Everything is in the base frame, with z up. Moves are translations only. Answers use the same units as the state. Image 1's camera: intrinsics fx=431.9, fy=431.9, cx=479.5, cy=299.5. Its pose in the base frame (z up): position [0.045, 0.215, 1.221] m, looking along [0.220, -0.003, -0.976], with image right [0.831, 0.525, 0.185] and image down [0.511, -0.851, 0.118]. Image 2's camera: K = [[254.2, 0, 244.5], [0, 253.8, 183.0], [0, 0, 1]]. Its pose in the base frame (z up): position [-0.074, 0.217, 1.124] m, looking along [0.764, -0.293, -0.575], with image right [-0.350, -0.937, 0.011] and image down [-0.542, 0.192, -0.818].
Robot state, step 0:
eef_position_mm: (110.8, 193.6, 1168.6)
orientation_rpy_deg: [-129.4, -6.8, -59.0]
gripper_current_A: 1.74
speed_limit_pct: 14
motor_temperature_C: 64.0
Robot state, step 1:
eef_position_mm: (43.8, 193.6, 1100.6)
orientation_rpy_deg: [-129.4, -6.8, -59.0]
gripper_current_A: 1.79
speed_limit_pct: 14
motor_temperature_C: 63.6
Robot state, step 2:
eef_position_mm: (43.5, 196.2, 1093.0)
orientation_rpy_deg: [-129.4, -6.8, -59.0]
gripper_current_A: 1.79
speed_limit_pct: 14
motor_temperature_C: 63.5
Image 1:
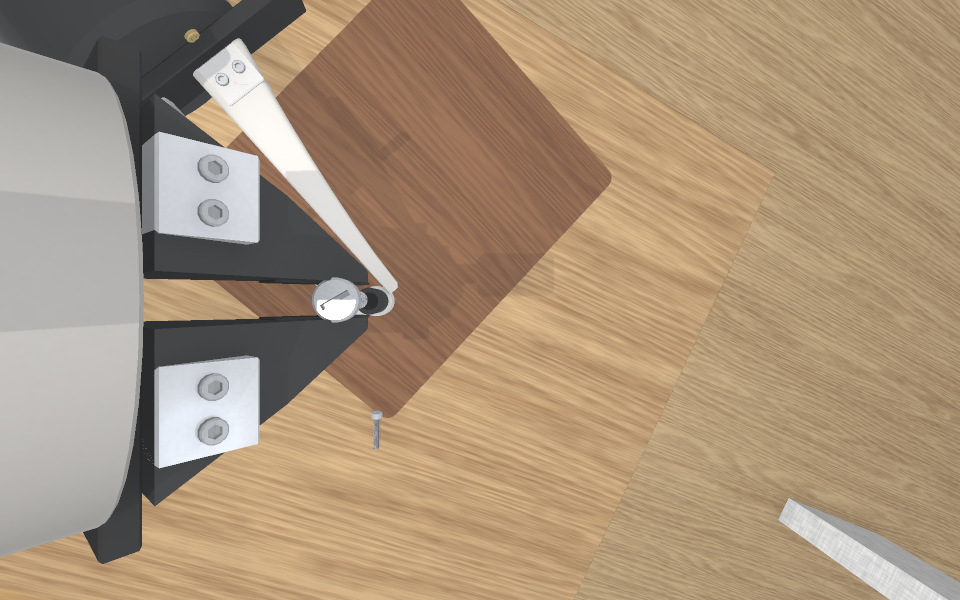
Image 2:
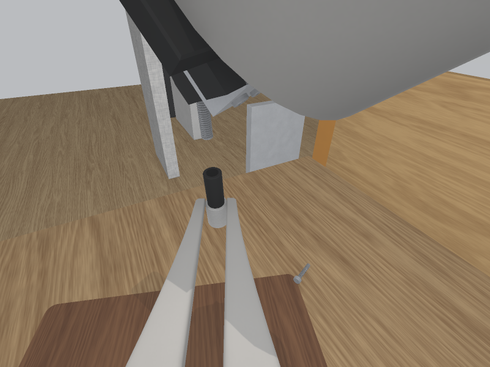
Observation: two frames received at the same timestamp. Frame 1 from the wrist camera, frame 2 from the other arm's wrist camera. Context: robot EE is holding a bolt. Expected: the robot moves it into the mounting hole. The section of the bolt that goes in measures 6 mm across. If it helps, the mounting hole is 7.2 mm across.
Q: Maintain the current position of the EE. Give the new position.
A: (43.5, 196.2, 1093.0)
